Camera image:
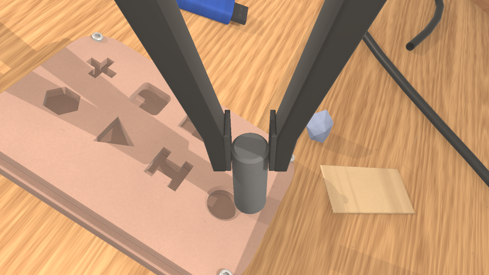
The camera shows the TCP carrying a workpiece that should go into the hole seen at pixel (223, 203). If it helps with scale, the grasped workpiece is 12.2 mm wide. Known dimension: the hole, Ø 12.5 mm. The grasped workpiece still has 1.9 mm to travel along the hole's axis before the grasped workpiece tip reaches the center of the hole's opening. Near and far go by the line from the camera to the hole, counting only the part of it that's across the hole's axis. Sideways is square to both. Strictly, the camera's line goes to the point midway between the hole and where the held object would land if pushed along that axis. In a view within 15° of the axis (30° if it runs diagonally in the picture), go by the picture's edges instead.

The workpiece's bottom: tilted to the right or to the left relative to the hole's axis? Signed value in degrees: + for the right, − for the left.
17
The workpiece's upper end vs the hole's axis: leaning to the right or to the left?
Left
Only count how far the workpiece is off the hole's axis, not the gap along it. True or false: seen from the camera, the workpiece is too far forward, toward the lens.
False
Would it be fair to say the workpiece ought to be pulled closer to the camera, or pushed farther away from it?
pulled
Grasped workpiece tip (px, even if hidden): (250, 200)
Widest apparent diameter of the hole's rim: 33 px
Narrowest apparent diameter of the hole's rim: 28 px
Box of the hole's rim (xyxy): [207, 188, 239, 218]
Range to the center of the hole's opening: 16.8 cm
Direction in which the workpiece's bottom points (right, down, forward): [0.01, 0.60, 0.80]
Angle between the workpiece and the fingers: 0 deg
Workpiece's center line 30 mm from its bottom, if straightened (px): (280, 159)
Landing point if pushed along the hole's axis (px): (248, 203)
